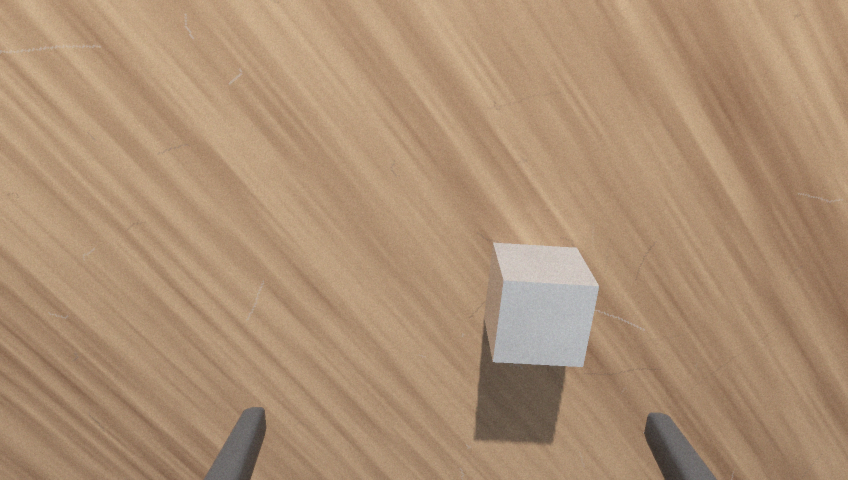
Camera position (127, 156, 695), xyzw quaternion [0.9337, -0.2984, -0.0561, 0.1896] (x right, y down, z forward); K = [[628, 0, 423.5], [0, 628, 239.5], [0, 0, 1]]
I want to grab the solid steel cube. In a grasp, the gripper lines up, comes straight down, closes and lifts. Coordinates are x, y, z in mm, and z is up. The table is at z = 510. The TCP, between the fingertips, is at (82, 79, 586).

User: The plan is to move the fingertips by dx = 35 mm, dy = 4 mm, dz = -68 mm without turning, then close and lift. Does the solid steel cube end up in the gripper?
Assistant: No

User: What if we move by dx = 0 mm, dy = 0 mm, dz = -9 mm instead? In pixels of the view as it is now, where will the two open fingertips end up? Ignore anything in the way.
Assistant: (274, 393) and (632, 398)

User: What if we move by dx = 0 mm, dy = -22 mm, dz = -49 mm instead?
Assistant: (352, 361) and (626, 365)

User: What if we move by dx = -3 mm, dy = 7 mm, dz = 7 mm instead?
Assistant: (224, 422) and (628, 428)

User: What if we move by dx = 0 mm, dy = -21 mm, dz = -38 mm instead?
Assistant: (346, 382) and (636, 386)
